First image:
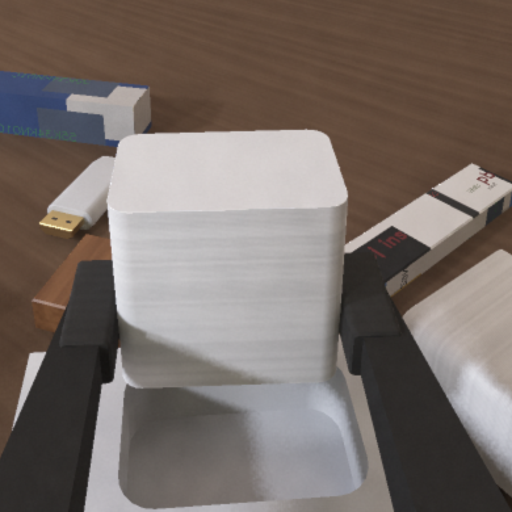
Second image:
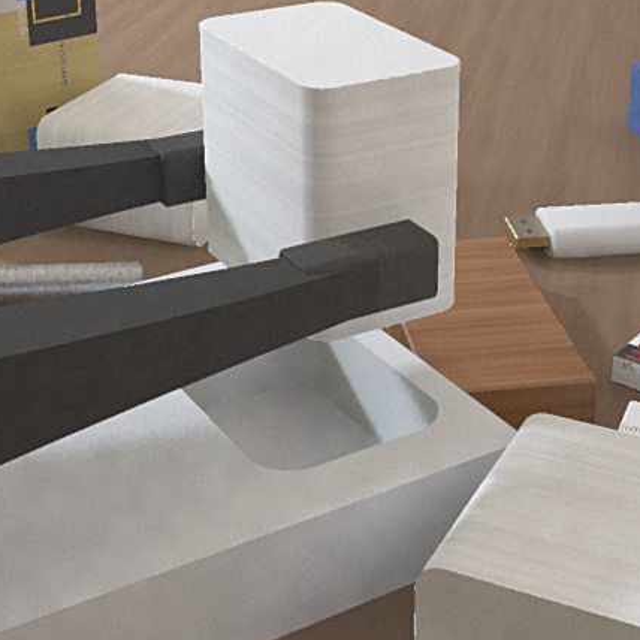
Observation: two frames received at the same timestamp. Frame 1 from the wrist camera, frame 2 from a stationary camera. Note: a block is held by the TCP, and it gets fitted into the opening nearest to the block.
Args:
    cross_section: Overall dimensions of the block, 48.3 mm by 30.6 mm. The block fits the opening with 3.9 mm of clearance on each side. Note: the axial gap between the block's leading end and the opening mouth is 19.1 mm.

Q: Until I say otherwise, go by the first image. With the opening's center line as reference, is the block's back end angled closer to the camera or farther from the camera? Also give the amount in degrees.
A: 0°
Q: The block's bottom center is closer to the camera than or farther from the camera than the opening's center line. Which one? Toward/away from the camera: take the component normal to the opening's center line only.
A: farther
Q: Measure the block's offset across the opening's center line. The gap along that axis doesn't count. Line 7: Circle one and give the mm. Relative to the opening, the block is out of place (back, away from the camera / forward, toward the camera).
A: Back, away from the camera, 9.2 mm
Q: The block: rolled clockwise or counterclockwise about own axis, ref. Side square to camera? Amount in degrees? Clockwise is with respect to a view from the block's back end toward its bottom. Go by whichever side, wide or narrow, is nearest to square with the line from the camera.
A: 2° counterclockwise
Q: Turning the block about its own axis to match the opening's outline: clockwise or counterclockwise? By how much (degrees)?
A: 2° counterclockwise
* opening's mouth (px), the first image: (239, 423)
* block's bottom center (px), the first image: (228, 332)
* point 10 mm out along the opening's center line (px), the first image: (239, 392)
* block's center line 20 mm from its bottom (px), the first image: (227, 265)
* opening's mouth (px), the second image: (289, 379)
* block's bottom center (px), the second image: (326, 274)
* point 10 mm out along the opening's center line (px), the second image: (289, 332)
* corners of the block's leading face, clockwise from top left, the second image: (201, 244), (335, 214), (463, 306), (315, 346)
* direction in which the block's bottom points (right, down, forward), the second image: [0.00, 0.94, 0.35]
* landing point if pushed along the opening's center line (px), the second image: (326, 362)
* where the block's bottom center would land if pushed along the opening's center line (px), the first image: (228, 391)
